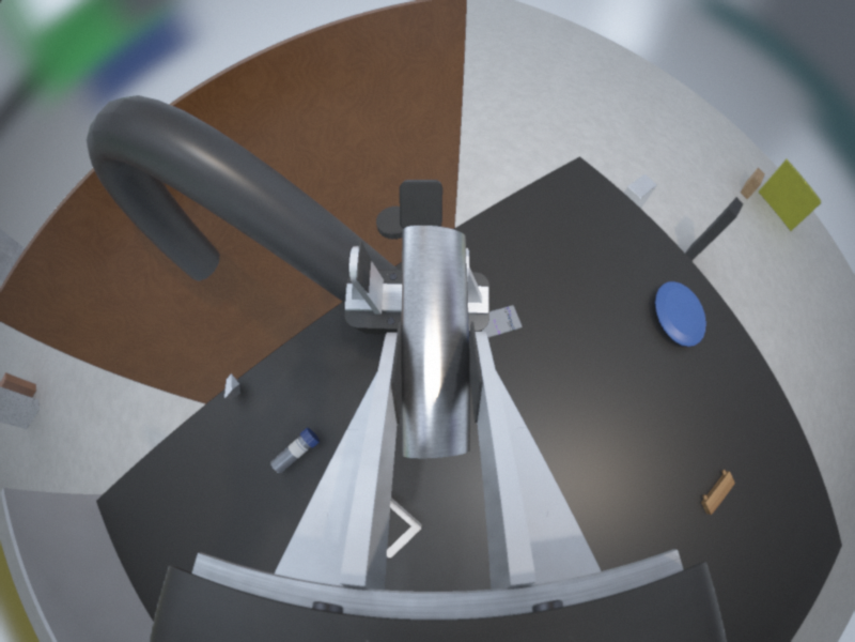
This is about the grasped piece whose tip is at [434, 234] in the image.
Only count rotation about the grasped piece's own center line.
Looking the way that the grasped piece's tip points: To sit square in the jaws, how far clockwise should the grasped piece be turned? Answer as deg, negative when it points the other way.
-22

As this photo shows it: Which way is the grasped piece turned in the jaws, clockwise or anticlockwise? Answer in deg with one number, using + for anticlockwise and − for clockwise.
-22

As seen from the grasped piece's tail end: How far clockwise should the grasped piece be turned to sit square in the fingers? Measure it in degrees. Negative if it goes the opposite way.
-22

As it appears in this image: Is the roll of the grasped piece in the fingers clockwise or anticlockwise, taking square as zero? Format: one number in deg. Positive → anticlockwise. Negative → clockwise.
-22
